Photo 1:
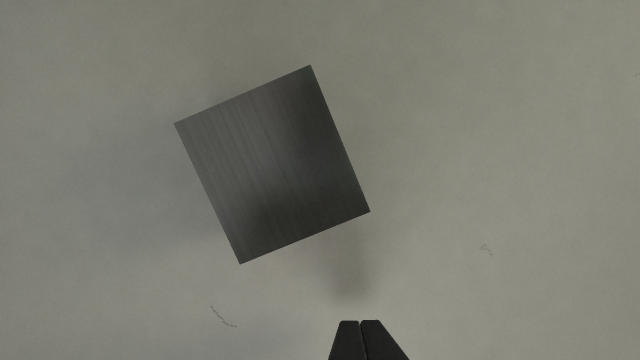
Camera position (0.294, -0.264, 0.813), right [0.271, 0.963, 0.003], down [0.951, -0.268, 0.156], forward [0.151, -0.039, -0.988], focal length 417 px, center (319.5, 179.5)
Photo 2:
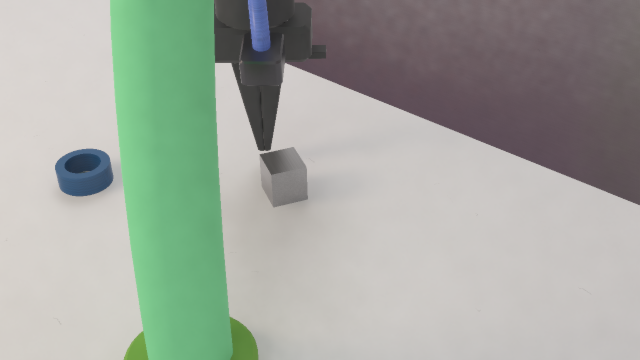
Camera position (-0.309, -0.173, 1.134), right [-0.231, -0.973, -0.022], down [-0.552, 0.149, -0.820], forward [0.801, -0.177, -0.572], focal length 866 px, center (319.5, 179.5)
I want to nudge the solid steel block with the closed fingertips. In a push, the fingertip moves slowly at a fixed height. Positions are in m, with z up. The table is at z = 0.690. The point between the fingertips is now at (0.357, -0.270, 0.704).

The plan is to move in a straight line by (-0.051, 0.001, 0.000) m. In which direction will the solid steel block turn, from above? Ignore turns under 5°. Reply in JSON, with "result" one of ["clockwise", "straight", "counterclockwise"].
{"result": "counterclockwise"}
